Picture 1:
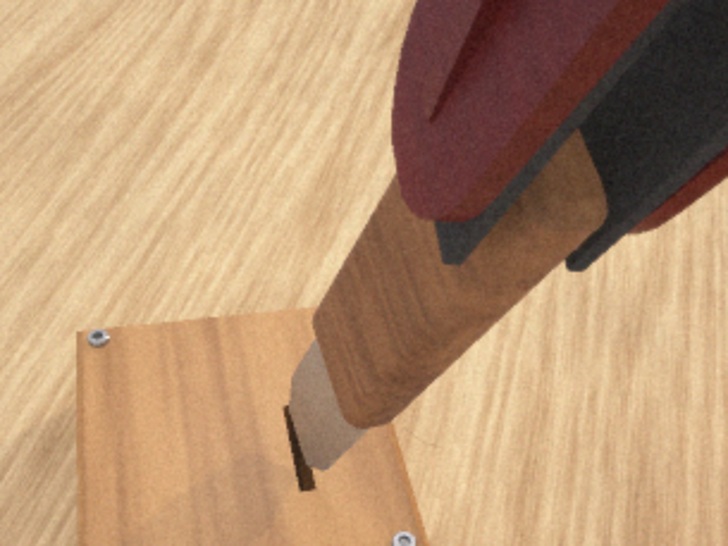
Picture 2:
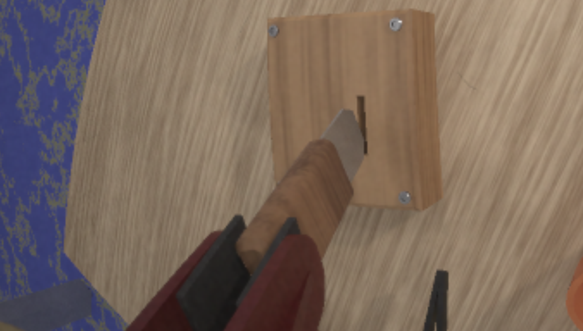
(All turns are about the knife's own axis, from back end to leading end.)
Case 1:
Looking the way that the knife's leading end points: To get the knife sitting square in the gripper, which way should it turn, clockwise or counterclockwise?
clockwise
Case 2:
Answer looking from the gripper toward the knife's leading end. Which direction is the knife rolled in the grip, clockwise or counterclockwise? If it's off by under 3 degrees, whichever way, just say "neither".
counterclockwise
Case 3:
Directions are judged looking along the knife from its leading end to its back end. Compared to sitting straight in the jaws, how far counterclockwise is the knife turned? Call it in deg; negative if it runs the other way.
-10
